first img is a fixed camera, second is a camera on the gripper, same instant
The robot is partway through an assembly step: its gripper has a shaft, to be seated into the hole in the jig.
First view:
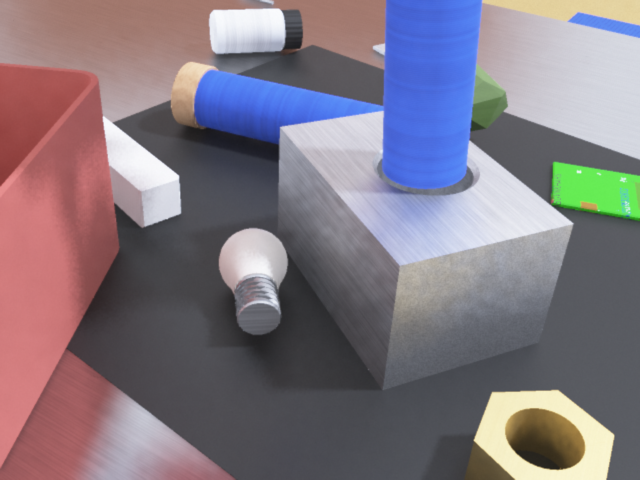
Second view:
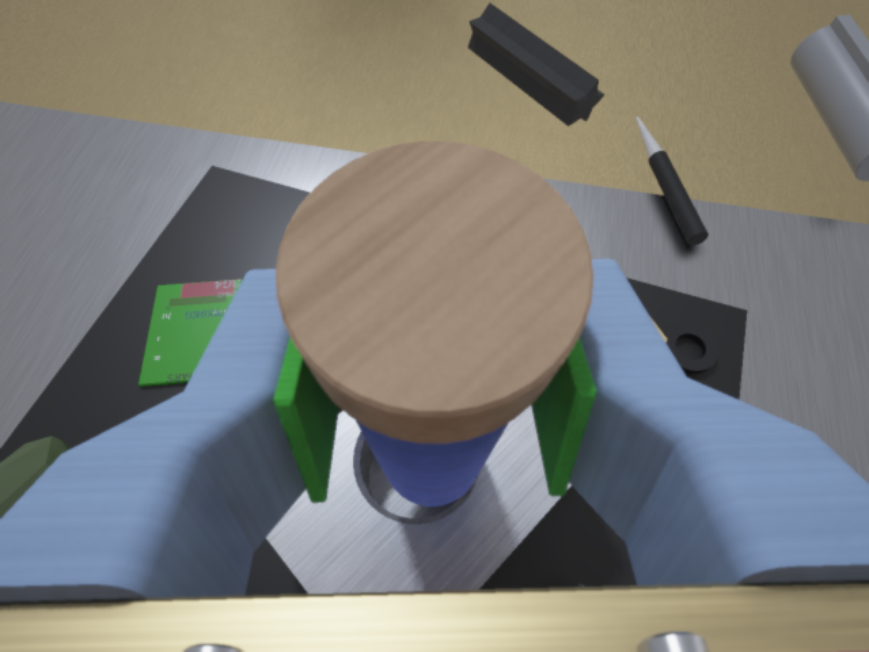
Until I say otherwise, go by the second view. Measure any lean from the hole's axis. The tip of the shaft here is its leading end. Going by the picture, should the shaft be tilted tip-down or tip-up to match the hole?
tip-down
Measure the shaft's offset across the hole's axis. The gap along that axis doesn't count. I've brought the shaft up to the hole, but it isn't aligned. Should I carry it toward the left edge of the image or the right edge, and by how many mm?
The left edge, 5.0 mm
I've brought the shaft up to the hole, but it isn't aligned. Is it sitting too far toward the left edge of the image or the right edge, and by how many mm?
The right edge, 5.0 mm
